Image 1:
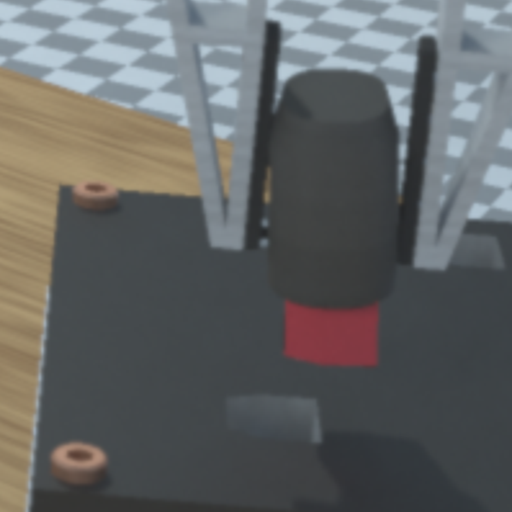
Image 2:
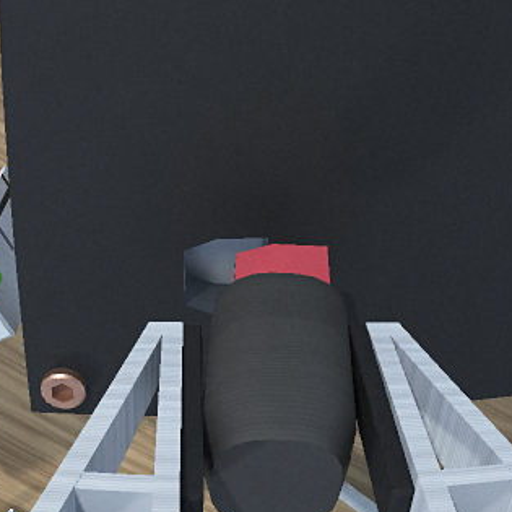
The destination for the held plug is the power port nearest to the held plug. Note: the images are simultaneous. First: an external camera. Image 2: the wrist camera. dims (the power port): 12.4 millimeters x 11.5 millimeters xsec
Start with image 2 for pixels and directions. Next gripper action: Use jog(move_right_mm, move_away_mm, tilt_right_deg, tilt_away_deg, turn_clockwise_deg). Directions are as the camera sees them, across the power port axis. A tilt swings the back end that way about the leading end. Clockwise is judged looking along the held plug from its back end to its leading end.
jog(-7.0, 3.6, 6, -8, -2)
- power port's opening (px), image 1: (272, 417)
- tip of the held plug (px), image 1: (330, 339)
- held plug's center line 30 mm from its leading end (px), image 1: (334, 127)
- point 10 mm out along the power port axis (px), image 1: (280, 343)
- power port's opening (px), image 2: (225, 278)
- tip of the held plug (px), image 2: (278, 281)
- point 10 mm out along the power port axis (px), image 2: (227, 314)
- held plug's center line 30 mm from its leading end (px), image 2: (276, 453)
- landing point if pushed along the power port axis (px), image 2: (273, 249)
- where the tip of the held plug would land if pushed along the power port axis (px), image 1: (322, 406)
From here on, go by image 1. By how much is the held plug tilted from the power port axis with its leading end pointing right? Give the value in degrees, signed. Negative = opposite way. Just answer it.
4.1
